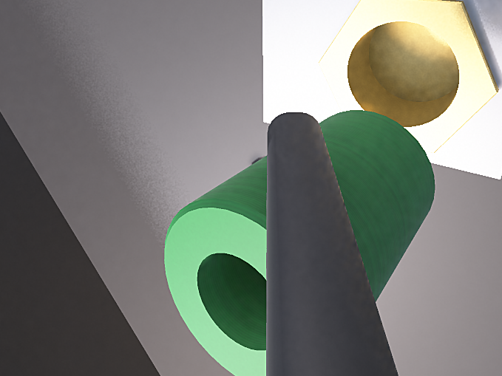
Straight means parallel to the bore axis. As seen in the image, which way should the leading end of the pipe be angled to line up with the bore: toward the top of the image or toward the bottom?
top
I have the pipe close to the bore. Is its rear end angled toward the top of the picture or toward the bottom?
Top
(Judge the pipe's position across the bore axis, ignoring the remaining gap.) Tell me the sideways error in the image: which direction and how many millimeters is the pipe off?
Right, 3.0 mm
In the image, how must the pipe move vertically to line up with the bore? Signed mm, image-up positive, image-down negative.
+13.4 mm
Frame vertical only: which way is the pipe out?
Toward the bottom
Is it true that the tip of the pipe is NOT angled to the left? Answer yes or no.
yes
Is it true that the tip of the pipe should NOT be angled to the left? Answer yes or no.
no
